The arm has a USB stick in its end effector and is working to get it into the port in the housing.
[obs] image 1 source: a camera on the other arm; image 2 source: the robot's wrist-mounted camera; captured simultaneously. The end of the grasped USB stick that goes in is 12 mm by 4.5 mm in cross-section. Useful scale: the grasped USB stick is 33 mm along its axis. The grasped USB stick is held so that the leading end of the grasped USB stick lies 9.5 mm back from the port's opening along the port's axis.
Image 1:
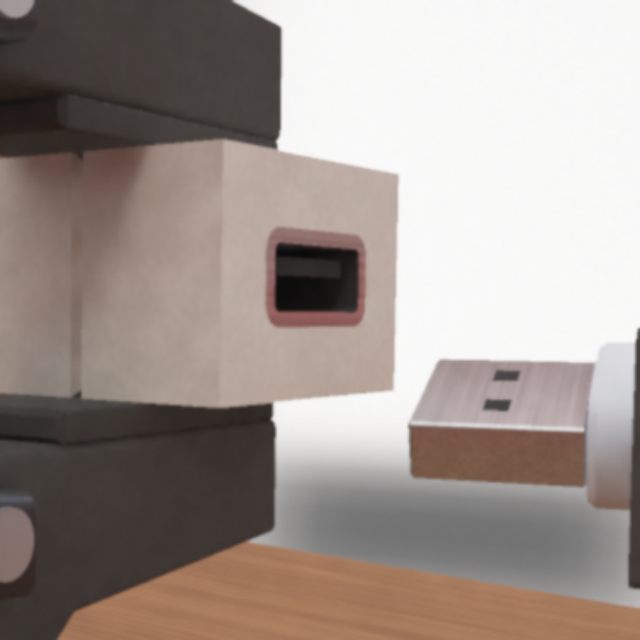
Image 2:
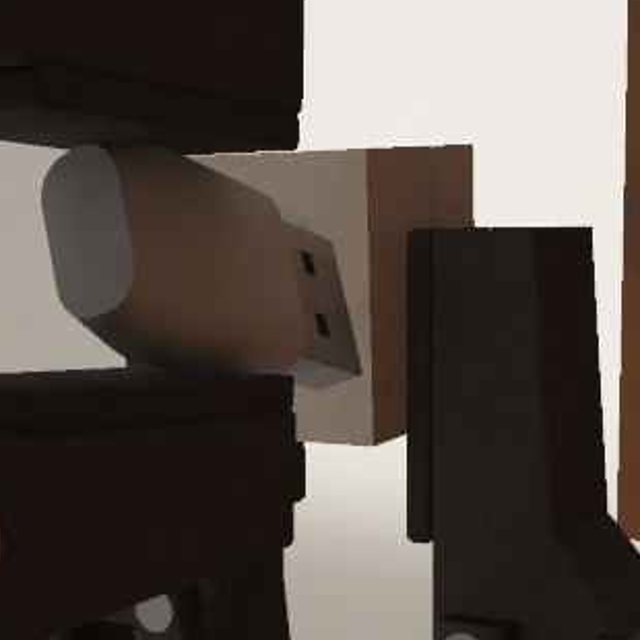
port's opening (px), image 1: [318, 279]
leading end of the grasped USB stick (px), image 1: [424, 415]
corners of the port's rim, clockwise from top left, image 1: [274, 241], [359, 249], [357, 312], [273, 312]
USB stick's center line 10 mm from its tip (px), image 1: [564, 420]
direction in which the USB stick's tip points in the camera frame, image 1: [-0.93, -0.03, 0.37]
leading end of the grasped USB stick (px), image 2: [324, 315]
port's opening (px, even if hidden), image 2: [276, 298]
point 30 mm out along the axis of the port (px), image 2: [76, 336]
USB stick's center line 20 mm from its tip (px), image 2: [193, 268]
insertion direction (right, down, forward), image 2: [0.57, -0.15, 0.81]
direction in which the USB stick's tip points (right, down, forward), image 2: [0.57, 0.13, 0.81]
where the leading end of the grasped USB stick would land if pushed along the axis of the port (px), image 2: [377, 304]
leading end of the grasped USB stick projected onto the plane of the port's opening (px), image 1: [313, 408]

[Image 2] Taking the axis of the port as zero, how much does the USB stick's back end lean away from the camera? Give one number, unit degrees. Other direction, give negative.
-3

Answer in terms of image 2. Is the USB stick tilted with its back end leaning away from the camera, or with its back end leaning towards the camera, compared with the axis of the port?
towards

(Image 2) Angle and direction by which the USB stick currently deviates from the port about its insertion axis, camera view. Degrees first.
21° counterclockwise

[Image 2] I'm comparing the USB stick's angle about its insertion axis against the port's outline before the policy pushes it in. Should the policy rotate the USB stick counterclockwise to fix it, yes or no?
No.

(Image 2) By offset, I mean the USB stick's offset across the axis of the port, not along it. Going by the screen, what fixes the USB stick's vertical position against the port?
Bring it higher

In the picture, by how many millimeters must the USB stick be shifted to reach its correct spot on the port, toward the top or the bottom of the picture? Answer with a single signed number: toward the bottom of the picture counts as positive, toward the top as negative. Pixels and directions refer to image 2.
-2.3 mm

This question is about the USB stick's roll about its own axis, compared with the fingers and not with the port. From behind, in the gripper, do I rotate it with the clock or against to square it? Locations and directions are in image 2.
with

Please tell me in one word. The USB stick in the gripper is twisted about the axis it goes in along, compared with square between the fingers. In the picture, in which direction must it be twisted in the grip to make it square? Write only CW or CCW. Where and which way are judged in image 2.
CW

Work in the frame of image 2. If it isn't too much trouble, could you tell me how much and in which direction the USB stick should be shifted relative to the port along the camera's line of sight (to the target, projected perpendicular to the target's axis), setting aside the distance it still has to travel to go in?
9.9 mm away from the camera

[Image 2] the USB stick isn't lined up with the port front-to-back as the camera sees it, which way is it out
forward, toward the camera

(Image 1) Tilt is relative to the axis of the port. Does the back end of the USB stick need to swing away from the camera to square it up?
No

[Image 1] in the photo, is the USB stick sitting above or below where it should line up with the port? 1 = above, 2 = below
2

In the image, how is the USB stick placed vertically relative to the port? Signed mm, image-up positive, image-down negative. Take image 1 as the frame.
-10.2 mm
